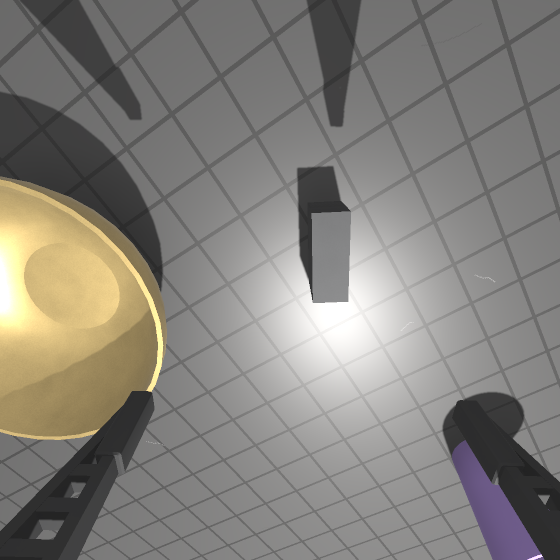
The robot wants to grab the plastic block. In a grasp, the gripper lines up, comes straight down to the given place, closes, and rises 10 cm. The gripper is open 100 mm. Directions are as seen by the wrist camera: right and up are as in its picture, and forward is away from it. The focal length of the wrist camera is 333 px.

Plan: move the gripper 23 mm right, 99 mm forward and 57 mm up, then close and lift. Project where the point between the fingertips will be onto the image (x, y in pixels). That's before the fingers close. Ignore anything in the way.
(329, 255)

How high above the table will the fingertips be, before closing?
31 mm

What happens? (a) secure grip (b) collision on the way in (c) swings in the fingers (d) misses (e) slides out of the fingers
a

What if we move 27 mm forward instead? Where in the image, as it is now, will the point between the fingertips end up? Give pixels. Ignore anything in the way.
(299, 380)

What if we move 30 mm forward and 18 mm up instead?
(299, 335)

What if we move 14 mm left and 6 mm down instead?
(261, 422)

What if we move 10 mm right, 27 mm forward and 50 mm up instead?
(323, 260)
